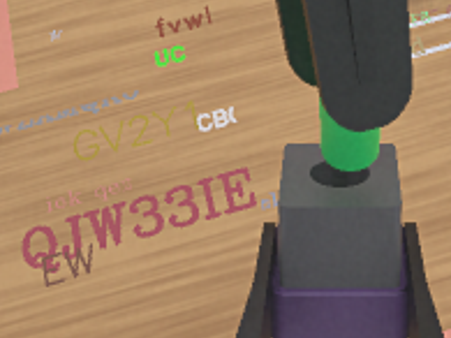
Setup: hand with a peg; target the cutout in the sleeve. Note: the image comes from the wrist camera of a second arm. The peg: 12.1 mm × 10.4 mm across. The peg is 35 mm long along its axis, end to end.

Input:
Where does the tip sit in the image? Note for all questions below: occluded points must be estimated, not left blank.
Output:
x=350, y=149

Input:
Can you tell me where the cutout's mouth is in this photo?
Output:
x=339, y=172

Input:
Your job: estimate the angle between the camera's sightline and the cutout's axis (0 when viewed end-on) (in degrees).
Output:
63°

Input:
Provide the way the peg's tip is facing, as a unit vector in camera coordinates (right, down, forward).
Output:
[0.00, 0.72, 0.70]

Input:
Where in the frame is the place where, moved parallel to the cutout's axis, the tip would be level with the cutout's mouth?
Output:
x=350, y=173

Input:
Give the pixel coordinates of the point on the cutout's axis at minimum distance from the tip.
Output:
x=339, y=149

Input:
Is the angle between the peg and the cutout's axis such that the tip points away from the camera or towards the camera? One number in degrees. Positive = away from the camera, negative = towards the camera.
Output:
26

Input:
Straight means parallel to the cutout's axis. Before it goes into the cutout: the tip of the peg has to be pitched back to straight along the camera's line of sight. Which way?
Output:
Toward the lens

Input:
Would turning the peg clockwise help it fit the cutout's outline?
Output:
Yes.

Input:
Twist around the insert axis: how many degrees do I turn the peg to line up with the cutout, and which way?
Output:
40°, clockwise
